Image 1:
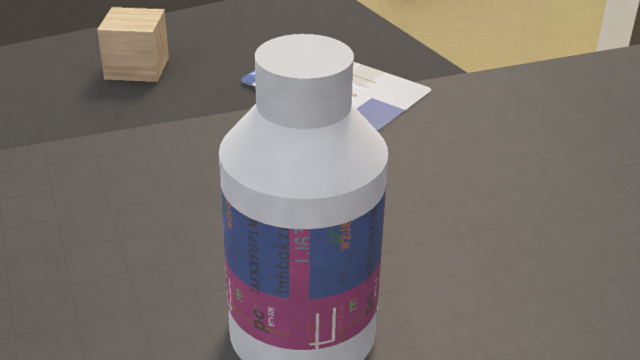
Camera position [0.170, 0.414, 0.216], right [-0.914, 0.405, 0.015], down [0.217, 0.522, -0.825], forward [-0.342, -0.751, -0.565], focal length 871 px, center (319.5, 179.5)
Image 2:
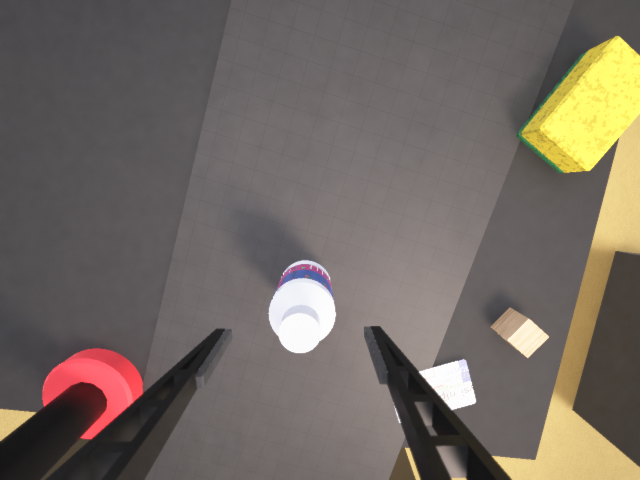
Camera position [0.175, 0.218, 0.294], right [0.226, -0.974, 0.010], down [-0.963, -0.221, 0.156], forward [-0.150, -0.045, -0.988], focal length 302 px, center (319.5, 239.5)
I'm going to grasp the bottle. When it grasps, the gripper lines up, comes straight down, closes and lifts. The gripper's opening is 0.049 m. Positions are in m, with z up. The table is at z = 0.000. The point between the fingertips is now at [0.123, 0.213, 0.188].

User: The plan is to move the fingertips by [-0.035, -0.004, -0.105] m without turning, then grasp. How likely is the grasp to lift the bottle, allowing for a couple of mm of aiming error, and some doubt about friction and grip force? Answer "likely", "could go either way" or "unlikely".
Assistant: could go either way

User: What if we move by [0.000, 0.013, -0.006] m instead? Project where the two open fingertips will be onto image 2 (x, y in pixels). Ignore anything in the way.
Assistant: [203, 318] and [328, 316]

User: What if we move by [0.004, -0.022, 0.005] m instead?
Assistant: [292, 343] and [428, 341]
